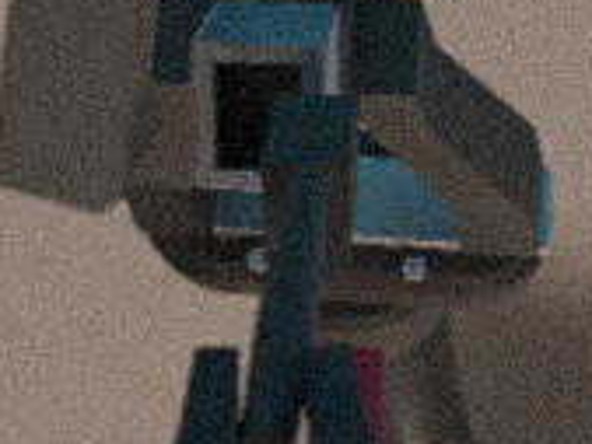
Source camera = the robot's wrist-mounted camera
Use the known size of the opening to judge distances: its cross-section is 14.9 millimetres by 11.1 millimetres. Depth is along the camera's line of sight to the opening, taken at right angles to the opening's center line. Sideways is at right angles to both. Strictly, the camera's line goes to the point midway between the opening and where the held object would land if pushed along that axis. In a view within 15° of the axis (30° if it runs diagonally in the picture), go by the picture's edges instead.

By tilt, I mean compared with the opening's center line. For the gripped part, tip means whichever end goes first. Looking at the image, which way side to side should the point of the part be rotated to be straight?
Right
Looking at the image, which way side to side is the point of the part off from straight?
Left
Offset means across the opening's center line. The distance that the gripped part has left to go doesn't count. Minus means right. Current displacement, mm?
-8.8 mm
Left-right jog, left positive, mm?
8.8 mm
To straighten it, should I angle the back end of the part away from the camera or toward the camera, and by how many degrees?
Toward the camera, 4 degrees
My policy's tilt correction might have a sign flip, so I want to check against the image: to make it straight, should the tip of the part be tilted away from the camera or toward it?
The tip should be tilted away from the camera.
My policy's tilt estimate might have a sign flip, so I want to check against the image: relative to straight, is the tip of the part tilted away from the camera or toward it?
The tip is tilted toward the camera.
